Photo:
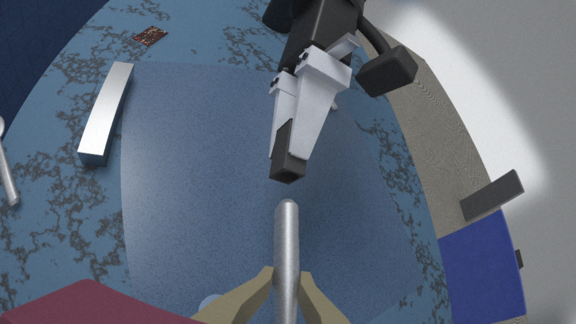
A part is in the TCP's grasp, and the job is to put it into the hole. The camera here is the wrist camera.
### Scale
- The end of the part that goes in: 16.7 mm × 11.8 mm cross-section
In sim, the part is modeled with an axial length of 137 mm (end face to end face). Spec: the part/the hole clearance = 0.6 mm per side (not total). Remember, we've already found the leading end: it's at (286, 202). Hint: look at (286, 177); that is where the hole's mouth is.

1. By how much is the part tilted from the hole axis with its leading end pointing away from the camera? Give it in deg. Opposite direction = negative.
+10

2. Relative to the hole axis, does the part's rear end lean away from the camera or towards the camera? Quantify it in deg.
10° towards

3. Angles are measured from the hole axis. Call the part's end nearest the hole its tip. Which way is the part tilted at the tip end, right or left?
Left

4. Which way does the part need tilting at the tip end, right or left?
Right

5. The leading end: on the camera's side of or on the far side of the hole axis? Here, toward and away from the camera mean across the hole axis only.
Camera's side

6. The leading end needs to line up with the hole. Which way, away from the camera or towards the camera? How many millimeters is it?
4 mm away

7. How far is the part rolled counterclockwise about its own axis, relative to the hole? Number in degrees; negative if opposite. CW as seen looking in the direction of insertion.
+5

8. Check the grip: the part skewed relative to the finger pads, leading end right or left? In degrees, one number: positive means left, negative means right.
+8

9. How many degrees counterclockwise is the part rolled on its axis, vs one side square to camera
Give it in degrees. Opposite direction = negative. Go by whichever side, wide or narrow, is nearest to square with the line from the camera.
-25

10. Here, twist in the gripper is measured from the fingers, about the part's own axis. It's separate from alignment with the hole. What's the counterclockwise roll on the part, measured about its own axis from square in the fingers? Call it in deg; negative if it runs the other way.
-24

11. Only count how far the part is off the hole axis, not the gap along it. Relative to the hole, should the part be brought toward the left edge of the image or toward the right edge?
It should be brought toward the left edge.

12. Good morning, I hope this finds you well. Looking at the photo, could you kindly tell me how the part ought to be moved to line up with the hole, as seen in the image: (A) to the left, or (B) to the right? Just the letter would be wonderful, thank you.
A
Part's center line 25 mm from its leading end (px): (286, 242)
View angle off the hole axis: 66°
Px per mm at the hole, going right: 1.6
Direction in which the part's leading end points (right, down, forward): [0.01, -0.80, 0.60]
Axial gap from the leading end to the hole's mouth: 18 mm
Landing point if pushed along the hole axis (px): (290, 175)
